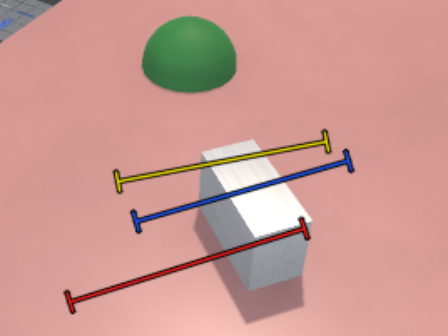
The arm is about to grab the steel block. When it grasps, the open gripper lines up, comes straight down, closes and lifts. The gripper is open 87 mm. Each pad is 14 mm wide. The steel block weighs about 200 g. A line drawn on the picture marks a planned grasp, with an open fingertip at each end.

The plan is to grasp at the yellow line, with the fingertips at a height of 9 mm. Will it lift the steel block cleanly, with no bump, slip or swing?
No.
